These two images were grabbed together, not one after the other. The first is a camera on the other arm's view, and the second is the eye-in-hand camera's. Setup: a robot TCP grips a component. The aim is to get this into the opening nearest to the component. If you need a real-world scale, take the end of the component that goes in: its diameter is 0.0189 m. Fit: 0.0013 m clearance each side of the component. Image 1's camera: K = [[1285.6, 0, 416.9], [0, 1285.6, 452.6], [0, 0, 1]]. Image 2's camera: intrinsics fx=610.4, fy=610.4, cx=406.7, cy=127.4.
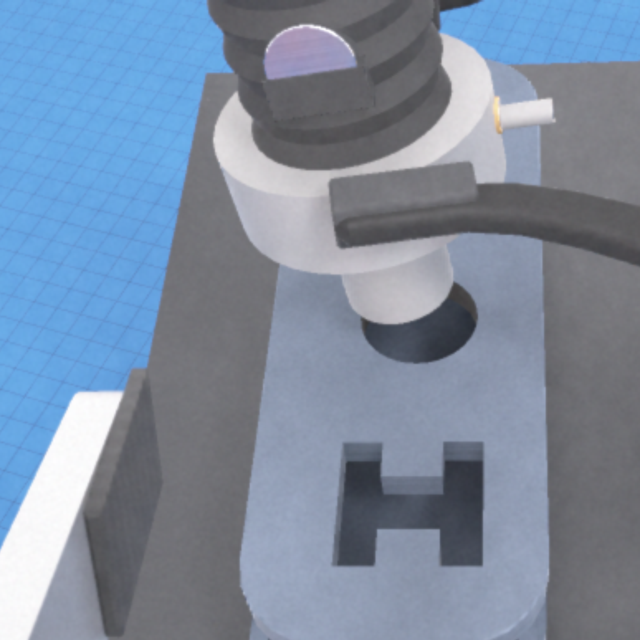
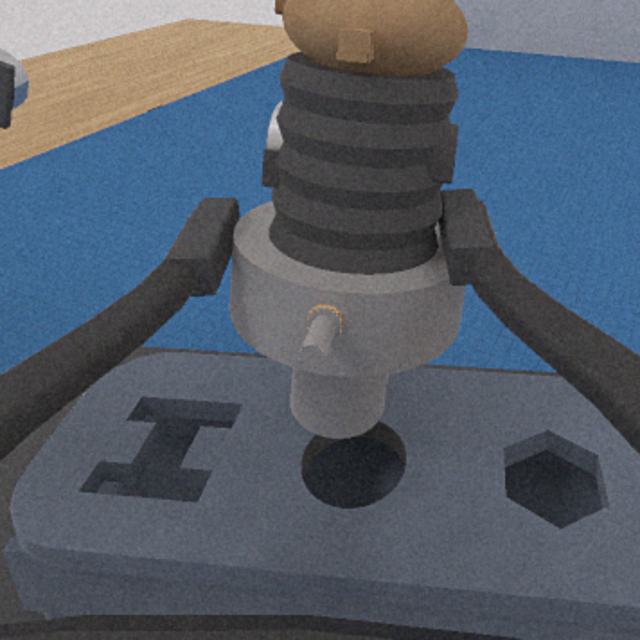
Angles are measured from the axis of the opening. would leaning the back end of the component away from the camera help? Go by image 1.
no
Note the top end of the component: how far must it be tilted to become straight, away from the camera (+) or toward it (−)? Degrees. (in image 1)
-8°
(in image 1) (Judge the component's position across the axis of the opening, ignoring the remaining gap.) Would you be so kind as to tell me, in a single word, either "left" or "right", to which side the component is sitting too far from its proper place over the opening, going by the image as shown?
left
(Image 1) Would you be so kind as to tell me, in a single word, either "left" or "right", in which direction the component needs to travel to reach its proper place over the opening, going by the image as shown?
right
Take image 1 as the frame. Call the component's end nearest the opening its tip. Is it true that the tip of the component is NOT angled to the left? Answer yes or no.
yes
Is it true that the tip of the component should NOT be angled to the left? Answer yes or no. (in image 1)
no
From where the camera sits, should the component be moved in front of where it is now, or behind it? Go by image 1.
behind
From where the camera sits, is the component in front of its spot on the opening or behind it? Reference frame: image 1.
in front
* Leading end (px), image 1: [401, 288]
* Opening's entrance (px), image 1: [419, 317]
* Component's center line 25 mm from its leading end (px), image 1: [369, 172]
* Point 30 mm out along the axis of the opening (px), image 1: [407, 198]
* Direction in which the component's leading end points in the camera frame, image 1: [0.20, 0.65, 0.73]
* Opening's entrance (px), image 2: [353, 459]
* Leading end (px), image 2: [337, 405]
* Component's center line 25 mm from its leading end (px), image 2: [348, 293]
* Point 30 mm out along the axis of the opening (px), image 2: [346, 340]
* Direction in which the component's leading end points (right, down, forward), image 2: [-0.11, 0.97, 0.23]
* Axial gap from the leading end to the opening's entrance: 11.6 mm
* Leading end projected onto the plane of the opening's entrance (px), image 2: [340, 448]
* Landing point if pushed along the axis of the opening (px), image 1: [406, 331]
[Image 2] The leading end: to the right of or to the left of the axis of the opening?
Left
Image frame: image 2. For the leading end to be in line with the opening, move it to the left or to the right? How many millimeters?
Right, 2.6 mm
